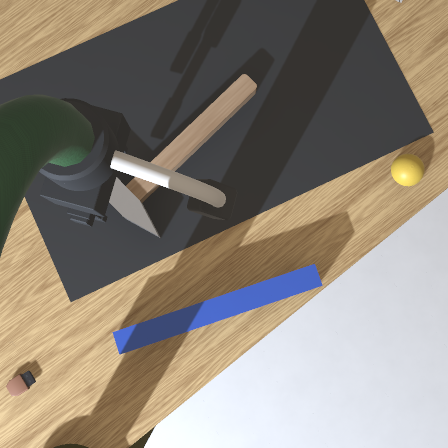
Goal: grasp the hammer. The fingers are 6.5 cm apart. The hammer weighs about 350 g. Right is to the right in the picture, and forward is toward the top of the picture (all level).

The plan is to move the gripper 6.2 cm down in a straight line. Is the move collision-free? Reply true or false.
false
